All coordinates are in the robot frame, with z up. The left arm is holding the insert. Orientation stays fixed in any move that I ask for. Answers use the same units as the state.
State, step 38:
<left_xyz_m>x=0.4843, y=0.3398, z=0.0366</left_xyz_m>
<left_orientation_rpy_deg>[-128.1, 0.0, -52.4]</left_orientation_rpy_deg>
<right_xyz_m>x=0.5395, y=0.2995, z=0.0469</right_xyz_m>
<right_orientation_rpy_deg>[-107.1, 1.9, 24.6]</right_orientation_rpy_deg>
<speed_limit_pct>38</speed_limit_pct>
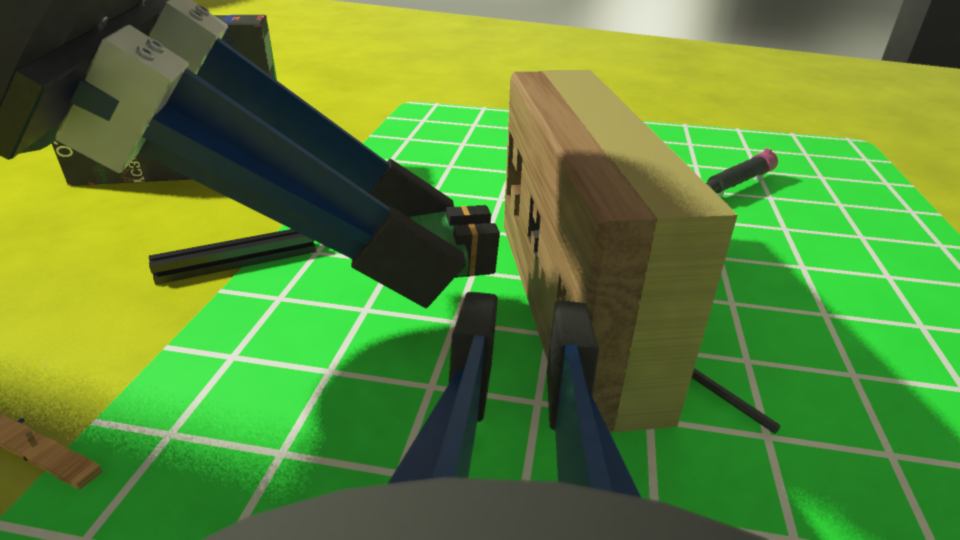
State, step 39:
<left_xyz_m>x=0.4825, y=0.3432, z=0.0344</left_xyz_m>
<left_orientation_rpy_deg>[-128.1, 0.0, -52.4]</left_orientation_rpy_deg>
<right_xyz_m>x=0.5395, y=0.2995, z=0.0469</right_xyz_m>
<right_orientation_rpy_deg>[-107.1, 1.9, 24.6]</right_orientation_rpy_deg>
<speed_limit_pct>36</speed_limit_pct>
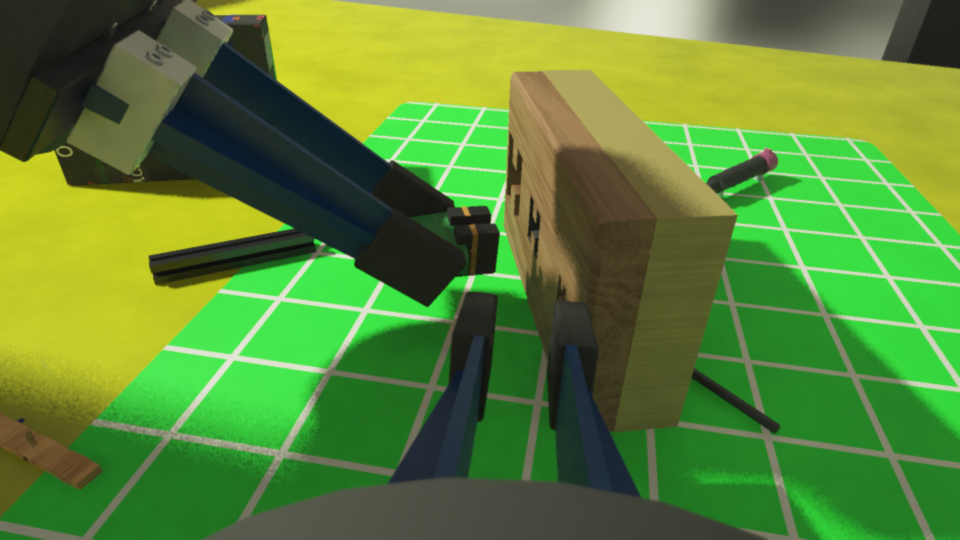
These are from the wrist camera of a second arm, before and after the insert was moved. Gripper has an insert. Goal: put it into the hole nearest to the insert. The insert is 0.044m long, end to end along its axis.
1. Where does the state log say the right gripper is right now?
x=0.5395, y=0.2995, z=0.0469
